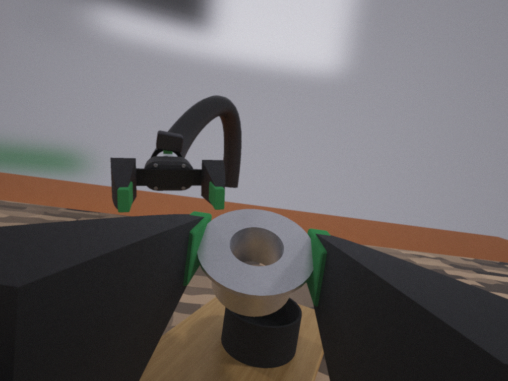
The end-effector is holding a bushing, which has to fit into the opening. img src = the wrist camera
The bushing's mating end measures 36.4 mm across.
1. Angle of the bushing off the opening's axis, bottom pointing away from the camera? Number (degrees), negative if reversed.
27
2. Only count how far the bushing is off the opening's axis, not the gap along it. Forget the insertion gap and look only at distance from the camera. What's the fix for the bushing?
Move it away from the camera.
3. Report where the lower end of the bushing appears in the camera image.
x=251, y=280
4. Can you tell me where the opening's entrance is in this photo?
x=263, y=305
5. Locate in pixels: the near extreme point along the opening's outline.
x=262, y=325
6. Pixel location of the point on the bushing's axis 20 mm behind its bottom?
x=256, y=248
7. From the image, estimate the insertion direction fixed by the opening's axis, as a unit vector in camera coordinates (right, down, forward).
[-0.14, 0.98, 0.11]
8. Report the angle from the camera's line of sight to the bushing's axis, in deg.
40°
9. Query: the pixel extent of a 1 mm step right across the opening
1.9
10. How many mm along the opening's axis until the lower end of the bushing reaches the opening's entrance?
20.3 mm
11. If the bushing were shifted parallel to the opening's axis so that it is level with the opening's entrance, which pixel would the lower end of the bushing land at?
x=245, y=322
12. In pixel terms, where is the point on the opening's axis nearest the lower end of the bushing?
x=269, y=268
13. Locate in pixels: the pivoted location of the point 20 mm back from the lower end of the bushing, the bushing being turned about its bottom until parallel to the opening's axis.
x=258, y=237
